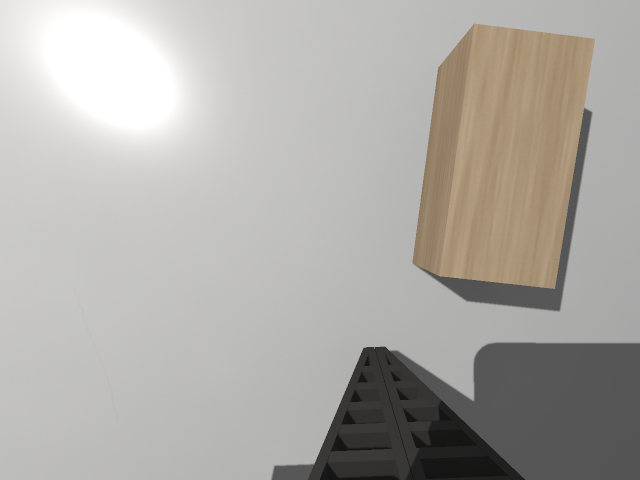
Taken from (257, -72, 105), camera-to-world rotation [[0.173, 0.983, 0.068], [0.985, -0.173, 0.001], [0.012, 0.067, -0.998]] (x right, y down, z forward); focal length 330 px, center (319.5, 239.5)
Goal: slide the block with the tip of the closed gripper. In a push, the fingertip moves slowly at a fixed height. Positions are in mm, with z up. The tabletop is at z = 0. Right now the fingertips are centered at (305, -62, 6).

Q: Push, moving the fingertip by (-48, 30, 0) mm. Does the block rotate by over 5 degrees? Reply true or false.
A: true

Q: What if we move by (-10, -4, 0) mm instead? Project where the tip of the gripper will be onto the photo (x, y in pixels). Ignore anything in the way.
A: (354, 336)

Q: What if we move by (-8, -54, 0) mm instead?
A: (198, 369)

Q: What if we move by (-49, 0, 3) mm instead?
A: (348, 206)
